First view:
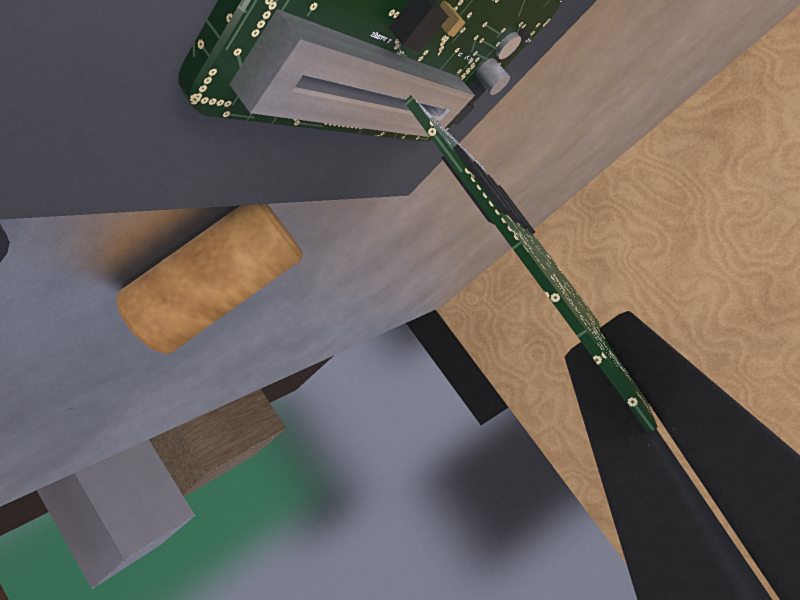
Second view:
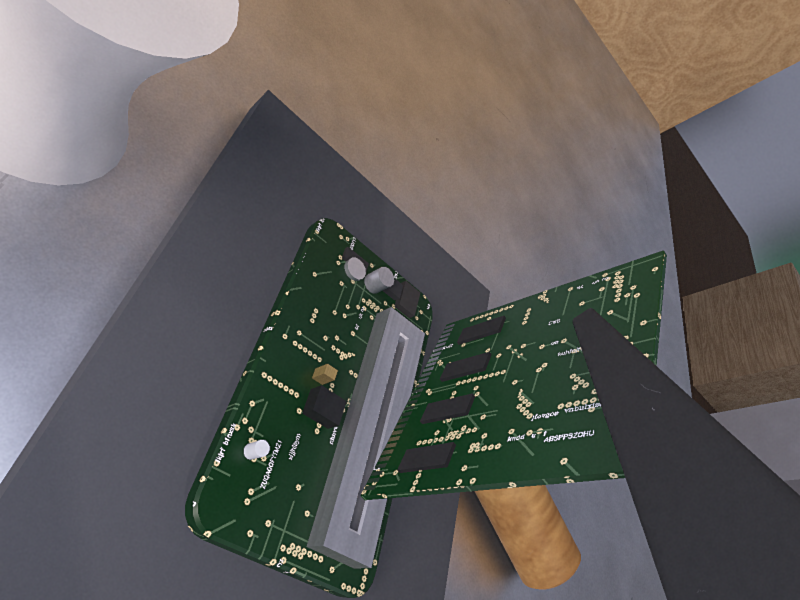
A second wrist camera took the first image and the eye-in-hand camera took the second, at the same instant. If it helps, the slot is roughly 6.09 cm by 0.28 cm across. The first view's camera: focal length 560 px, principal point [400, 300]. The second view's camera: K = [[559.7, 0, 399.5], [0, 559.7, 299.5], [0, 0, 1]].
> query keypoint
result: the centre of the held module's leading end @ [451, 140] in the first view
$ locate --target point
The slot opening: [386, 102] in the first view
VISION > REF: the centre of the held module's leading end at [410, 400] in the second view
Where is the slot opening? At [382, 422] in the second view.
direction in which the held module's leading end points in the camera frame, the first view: [-0.55, -0.81, 0.17]
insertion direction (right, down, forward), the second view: [-0.69, 0.32, 0.65]
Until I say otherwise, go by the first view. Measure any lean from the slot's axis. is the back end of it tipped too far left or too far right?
left
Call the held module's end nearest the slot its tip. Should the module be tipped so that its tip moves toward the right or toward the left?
Its tip should move toward the left.
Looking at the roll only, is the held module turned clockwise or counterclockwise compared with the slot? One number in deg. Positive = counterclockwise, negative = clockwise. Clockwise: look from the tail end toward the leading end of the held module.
-14
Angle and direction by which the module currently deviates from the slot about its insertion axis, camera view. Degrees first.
14° clockwise
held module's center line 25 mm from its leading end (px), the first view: [520, 232]
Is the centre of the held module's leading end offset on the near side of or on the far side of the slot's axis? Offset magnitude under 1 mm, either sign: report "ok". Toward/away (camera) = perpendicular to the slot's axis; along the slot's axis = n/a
near side
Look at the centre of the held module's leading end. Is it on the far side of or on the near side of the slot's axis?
near side
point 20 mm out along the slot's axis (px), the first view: [439, 168]
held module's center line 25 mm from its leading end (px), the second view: [487, 381]
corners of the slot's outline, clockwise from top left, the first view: [304, 77], [448, 111], [441, 118], [295, 89]
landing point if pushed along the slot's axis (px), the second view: [366, 413]
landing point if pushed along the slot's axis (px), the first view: [403, 81]
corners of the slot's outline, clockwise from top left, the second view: [401, 334], [407, 339], [358, 531], [350, 527]
